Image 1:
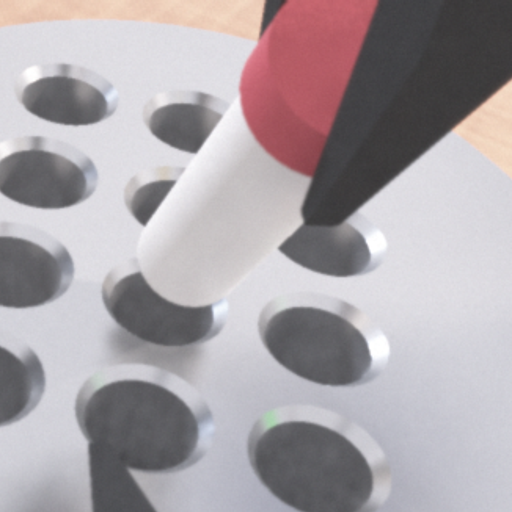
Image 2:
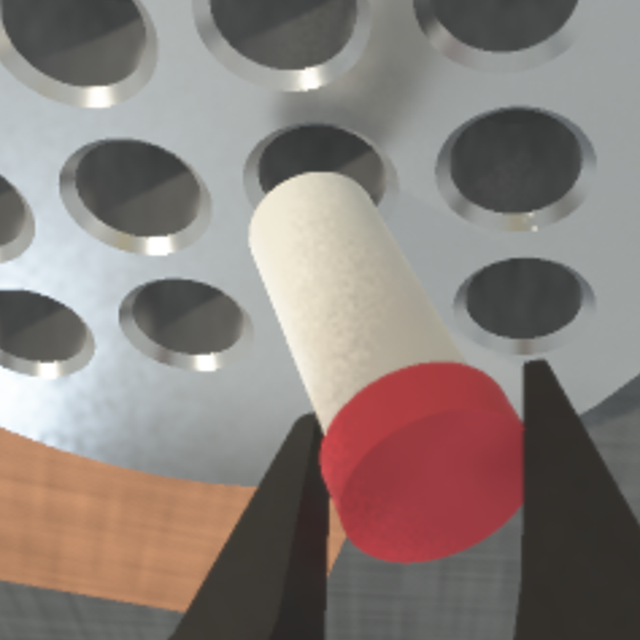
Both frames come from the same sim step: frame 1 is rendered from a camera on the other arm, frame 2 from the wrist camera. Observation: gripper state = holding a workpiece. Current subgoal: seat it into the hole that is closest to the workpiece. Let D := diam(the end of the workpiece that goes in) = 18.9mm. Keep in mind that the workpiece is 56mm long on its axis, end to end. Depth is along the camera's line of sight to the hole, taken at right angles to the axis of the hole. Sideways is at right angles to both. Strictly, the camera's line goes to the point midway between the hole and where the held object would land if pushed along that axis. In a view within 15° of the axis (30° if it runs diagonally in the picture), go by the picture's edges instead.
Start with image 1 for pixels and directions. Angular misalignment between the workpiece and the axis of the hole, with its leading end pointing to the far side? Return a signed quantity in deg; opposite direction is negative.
21

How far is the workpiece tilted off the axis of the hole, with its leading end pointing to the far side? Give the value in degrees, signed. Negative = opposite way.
21

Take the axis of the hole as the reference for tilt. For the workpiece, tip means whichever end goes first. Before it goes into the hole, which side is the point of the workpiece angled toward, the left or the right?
It's angled toward the left.

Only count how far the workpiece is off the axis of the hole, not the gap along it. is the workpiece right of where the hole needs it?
yes

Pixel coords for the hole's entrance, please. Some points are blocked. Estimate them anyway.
[164, 299]

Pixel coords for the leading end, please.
[187, 259]

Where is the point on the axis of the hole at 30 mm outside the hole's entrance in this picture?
[218, 166]

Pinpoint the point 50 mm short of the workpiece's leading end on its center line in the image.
[332, 91]

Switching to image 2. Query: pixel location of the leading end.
[311, 226]

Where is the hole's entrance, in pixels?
[321, 186]

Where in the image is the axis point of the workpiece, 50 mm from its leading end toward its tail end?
[422, 452]

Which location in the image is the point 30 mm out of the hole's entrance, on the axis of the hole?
[300, 331]

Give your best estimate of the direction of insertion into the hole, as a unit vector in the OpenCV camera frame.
[0.06, -0.76, 0.64]

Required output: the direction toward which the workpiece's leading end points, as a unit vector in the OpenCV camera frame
[-0.29, -0.61, 0.74]

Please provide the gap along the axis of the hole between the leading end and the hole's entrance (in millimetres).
10.3 mm

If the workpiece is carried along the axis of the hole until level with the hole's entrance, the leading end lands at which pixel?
[318, 180]

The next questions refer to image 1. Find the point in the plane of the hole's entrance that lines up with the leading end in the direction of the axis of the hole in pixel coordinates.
[170, 300]

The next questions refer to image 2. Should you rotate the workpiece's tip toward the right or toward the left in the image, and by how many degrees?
Toward the right, 19°

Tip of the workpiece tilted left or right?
Left
